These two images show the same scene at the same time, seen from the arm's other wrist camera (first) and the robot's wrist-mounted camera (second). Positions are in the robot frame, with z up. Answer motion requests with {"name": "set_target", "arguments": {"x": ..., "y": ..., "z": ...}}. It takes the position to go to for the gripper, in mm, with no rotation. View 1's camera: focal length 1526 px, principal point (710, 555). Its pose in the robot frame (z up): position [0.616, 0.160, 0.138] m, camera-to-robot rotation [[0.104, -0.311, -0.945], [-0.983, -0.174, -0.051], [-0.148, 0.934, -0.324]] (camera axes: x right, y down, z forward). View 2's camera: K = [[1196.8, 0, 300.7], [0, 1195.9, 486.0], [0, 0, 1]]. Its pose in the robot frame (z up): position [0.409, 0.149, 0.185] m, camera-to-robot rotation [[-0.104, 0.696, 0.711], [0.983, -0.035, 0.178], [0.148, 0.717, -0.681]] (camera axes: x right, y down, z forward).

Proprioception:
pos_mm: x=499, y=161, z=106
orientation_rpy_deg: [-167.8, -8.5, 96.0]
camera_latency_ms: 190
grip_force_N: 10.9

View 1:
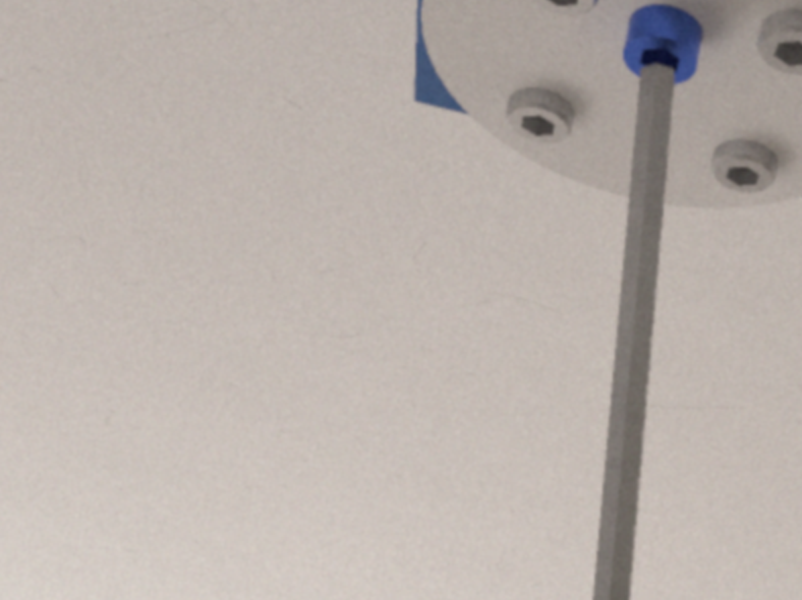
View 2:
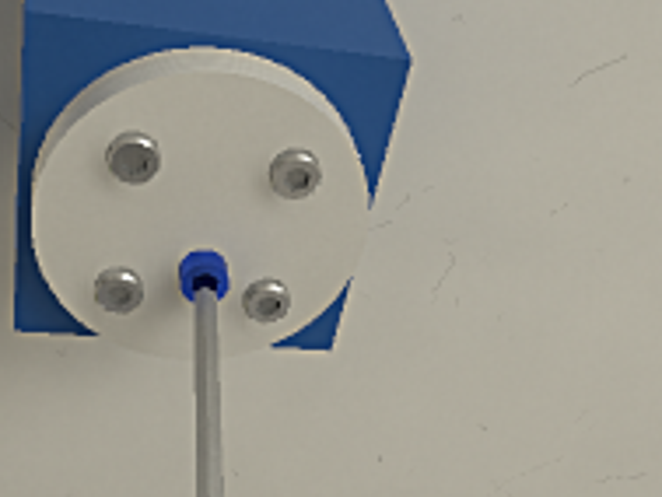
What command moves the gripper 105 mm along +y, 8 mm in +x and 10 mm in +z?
{"name": "set_target", "arguments": {"x": 507, "y": 266, "z": 116}}

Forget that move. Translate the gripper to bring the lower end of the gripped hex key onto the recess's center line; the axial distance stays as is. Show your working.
Now at x=499, y=161, z=106
Move by x=-1, y=0, z=0
x: 499 - 1 = 498
y: 161 + 0 = 161
z: 106 + 0 = 106
=> {"name": "set_target", "arguments": {"x": 498, "y": 161, "z": 106}}
